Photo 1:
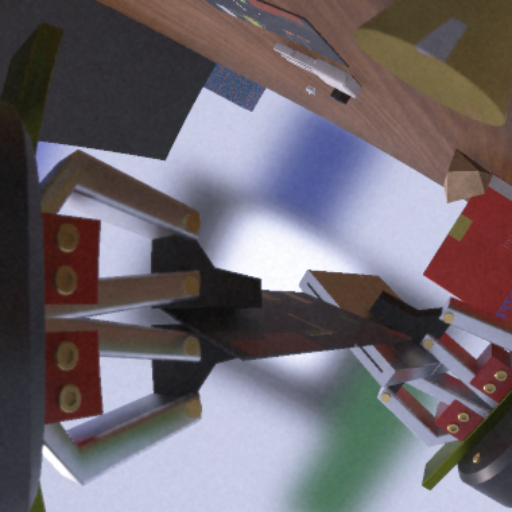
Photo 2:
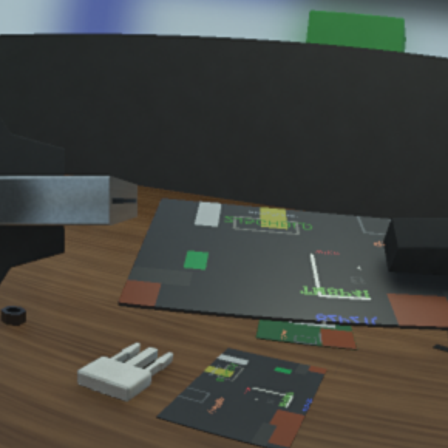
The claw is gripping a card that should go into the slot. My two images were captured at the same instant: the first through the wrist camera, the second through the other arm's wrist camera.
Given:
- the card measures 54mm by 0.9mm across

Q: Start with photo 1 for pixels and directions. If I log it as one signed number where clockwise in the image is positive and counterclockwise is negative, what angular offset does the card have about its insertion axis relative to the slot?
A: -22°

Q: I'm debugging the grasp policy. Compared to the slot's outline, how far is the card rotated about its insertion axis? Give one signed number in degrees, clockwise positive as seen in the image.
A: -22°

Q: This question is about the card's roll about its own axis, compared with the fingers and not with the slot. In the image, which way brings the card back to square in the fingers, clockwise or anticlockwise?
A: anticlockwise

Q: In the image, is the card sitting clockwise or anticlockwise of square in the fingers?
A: clockwise

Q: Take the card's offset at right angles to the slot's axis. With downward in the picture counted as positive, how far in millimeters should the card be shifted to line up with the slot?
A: +4.1 mm

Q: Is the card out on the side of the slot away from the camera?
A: No

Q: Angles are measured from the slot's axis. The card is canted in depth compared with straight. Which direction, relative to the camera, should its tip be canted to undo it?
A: Toward the camera

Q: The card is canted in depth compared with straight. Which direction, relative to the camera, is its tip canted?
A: Away from the camera

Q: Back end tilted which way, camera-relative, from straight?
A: Toward the camera.
